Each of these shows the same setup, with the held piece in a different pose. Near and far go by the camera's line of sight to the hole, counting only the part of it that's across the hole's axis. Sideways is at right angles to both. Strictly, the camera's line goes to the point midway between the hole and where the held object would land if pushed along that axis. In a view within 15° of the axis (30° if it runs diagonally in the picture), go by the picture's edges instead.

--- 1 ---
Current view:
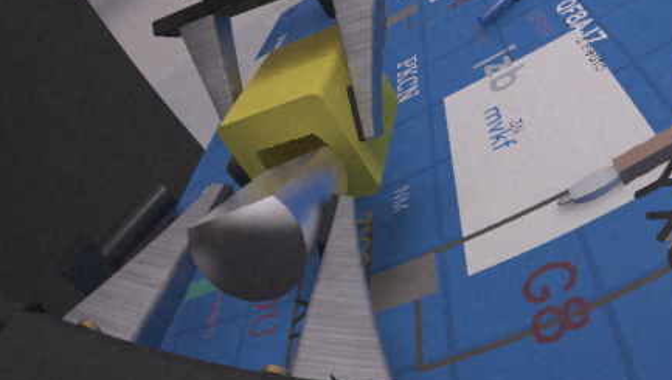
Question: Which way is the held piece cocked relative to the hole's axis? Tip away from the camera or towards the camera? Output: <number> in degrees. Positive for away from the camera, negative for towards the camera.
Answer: 27
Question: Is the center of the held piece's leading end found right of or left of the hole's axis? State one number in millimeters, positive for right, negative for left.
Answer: 4.7
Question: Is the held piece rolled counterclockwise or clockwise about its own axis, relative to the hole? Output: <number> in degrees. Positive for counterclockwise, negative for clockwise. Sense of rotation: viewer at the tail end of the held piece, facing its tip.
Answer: 1
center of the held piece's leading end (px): (305,180)
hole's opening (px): (296,161)
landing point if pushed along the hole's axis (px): (311,166)

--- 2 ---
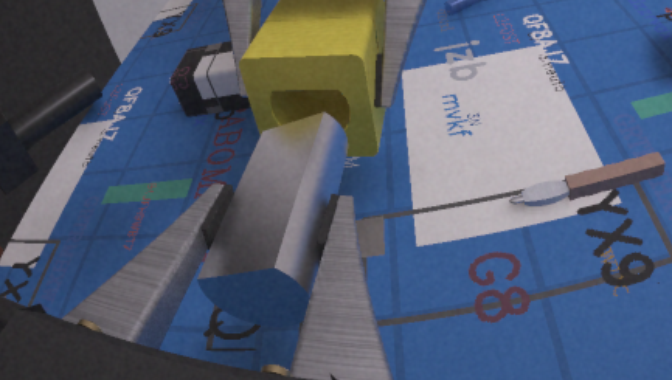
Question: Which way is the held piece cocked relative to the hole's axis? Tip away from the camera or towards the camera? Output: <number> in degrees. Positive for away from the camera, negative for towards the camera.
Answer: 3
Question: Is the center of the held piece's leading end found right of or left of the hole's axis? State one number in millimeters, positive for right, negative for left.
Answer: 1.8
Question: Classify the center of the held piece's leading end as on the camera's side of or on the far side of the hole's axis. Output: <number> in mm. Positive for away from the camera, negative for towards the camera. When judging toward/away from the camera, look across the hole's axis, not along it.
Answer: -2.0
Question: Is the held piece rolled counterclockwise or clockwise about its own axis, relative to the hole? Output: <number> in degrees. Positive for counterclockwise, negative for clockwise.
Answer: 18
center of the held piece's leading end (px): (304,141)
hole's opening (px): (309,110)
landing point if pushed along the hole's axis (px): (316,107)

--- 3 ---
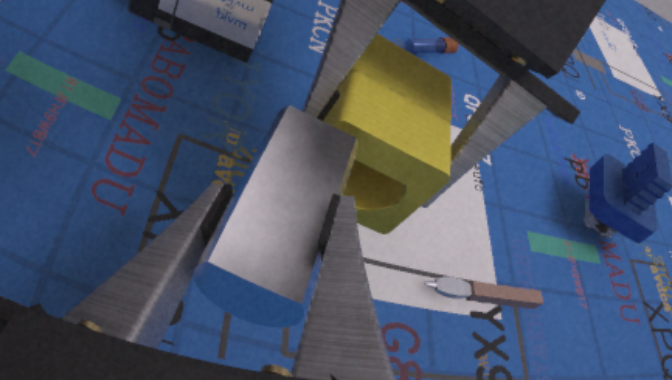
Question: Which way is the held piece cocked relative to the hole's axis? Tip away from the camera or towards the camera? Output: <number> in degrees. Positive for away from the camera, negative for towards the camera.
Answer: 2
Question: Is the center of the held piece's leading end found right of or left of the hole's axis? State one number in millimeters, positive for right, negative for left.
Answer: -18.4
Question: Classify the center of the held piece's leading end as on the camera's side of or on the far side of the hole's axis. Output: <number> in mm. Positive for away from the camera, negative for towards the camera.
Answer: -18.0
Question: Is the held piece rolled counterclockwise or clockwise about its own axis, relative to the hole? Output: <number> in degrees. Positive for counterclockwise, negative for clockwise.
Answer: 8
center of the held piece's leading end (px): (314,138)
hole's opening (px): (365,184)
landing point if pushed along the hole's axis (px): (316,131)

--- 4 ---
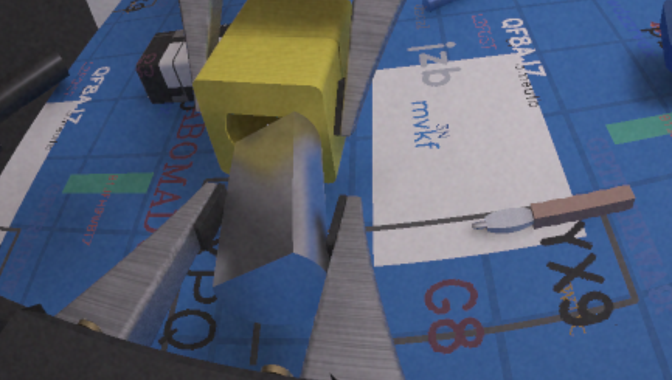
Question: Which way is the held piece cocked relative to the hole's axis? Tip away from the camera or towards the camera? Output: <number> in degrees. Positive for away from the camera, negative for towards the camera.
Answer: 15
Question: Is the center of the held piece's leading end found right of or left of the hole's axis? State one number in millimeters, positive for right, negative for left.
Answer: 4.7
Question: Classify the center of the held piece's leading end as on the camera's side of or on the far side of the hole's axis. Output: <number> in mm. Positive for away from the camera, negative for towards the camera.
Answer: -2.4
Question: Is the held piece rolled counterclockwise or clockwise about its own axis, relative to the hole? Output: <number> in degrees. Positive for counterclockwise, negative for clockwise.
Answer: 25
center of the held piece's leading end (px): (278,145)
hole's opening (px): (265,135)
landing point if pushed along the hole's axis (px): (281,136)

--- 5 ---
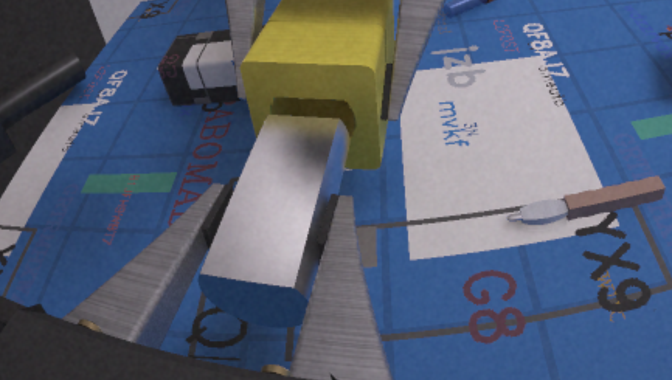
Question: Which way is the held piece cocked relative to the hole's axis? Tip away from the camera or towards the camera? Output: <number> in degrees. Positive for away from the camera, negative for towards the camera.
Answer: 0
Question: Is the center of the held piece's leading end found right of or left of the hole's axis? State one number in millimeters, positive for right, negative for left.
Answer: 0.0
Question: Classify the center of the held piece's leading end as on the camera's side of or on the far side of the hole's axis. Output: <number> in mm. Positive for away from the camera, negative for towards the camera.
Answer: 0.0
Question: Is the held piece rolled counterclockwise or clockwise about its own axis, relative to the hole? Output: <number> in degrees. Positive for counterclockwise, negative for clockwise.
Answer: 0
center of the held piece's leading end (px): (306,136)
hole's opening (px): (312,119)
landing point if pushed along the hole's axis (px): (312,119)

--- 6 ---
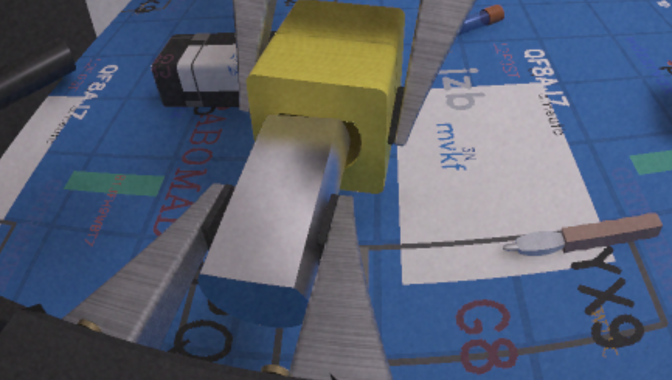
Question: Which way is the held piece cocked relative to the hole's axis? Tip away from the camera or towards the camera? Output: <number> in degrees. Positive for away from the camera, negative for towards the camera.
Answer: -1
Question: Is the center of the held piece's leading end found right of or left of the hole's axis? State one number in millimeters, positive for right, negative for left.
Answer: -3.3
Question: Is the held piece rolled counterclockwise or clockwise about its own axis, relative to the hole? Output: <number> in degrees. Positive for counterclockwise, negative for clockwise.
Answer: 4
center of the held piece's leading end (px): (306,136)
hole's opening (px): (317,138)
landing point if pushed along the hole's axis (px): (306,135)

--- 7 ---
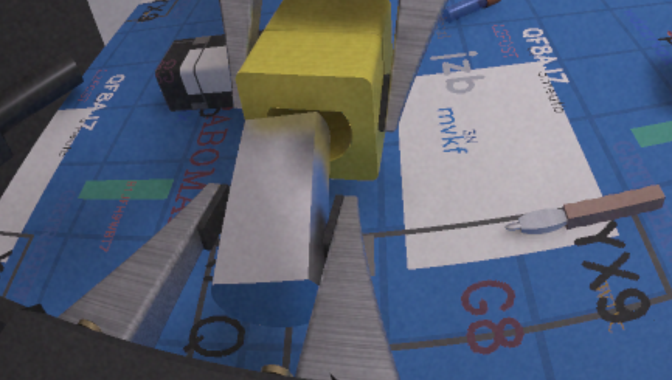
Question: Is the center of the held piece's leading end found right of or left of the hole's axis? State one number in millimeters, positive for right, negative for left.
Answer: -5.8
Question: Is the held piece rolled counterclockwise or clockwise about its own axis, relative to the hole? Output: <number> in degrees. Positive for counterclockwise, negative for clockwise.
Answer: 5
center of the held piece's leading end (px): (286,135)
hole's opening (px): (308,130)
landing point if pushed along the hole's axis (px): (290,125)

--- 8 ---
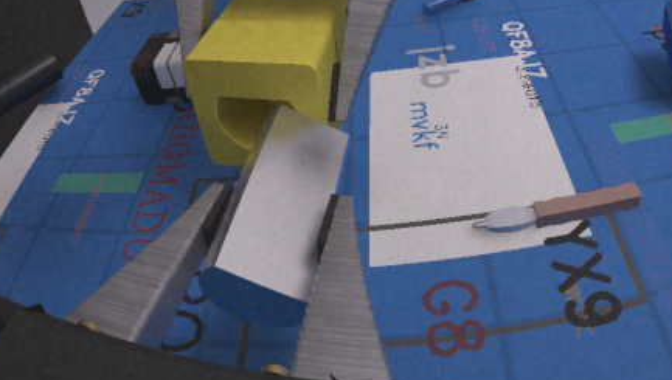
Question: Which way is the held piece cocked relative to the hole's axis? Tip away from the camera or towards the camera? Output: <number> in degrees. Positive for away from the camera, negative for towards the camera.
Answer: 0
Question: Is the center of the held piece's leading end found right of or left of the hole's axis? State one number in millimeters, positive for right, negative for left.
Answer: 15.4
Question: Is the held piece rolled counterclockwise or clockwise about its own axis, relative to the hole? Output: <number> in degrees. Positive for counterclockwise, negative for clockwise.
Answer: -28
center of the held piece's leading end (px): (306,136)
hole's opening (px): (257,120)
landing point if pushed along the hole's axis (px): (306,136)
